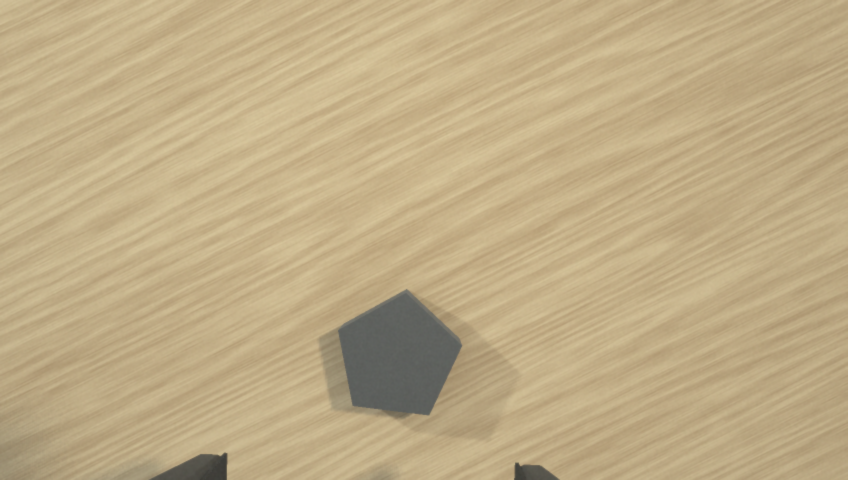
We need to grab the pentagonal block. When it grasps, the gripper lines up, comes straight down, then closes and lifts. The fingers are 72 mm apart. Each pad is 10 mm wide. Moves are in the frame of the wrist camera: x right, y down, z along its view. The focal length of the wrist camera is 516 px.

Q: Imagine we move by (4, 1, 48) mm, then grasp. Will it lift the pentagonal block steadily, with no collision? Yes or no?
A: No

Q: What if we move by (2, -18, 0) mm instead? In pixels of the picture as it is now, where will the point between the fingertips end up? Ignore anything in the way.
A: (379, 403)

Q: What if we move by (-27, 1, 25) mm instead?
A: (290, 440)

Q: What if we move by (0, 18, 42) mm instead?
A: (384, 472)
